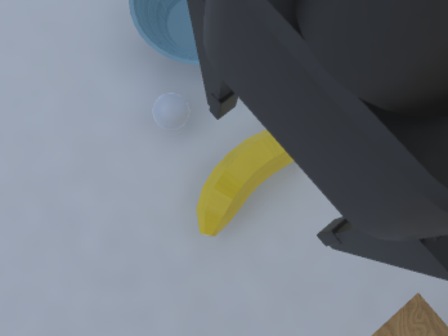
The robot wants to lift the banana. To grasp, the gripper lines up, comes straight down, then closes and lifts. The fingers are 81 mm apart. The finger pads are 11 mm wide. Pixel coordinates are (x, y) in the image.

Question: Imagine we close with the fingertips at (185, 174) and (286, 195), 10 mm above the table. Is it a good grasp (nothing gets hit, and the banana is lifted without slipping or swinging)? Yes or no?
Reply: Yes
